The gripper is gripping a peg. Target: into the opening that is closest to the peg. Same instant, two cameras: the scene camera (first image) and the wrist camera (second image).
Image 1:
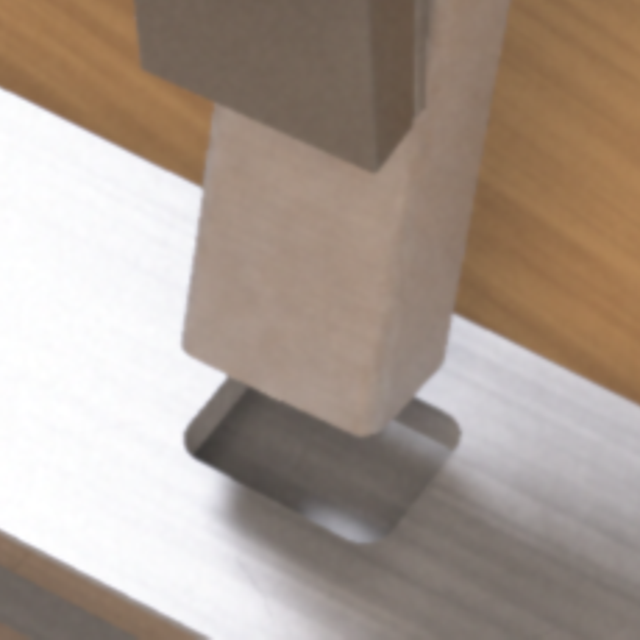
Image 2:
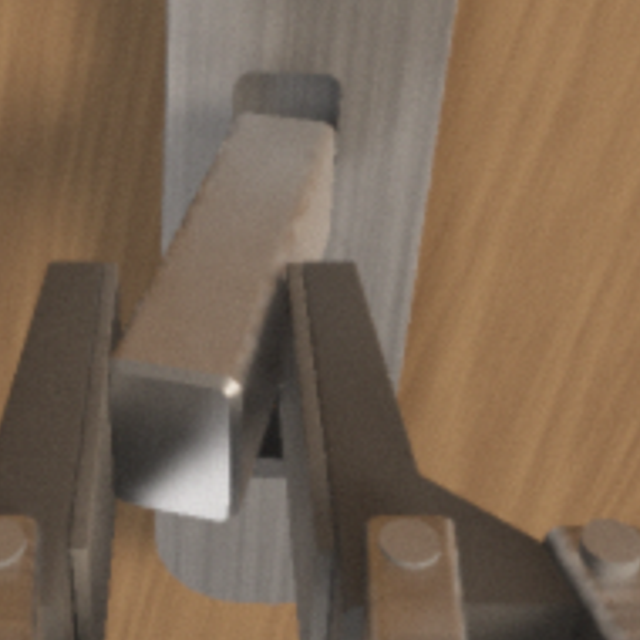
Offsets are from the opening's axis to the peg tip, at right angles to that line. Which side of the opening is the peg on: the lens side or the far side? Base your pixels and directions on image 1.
the far side

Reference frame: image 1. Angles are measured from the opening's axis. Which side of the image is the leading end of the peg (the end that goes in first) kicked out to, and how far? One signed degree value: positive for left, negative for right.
7.7°

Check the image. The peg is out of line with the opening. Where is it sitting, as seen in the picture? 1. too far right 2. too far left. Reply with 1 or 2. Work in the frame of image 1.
2

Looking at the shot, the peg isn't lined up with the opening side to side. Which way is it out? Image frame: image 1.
Left

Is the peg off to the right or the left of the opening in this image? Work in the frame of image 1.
The left

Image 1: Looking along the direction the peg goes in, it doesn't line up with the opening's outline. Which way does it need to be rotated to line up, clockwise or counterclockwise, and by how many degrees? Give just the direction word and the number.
clockwise 2.1

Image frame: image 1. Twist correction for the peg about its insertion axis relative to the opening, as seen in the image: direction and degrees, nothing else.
clockwise 2.1°

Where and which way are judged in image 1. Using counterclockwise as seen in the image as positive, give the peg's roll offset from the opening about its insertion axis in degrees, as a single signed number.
2.1

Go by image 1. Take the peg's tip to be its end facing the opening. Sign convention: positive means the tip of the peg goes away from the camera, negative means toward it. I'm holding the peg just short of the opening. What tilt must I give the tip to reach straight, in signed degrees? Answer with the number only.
12.5

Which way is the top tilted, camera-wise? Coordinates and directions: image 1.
Away from the camera.

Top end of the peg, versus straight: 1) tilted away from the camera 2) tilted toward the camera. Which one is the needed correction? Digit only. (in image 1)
2
